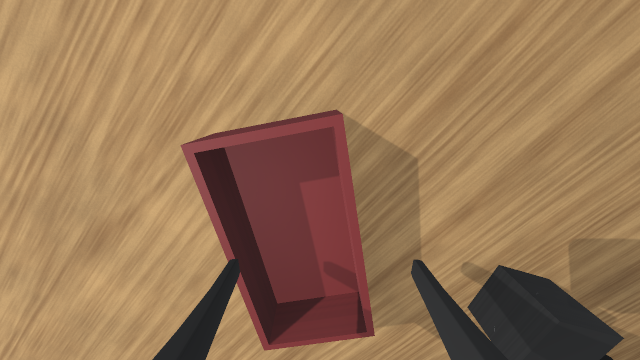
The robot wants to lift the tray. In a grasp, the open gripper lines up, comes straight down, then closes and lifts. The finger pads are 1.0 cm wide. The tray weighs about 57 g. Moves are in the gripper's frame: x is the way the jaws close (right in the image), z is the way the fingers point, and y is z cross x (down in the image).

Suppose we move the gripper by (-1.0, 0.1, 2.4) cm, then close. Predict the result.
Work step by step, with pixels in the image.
Open fingertips: (235, 237) and (377, 238)
Their height above the table: 1.0 cm
Way in: clear.
The fingers overlap it by 2.1 cm from their tips.
Width at the pads: 6.8 cm
Once gripped, the pads press on it about 10° from head-on.
Weight: about 57 g
Center of mass: (298, 234), 0.4 cm horizontally from the middle of where it's gripped
The pads can hold that.
Answer: It's held firmly, and lifts cleanly.

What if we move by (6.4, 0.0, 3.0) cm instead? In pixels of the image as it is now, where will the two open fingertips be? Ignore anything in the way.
(362, 230) and (498, 231)

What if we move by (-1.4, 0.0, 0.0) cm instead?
(210, 264) and (383, 265)

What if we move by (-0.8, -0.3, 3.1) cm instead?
(243, 225) and (380, 226)

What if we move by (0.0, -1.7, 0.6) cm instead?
(239, 227) and (412, 228)

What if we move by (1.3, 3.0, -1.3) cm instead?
(265, 337) and (441, 338)

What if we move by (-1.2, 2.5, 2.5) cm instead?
(237, 269) and (370, 270)
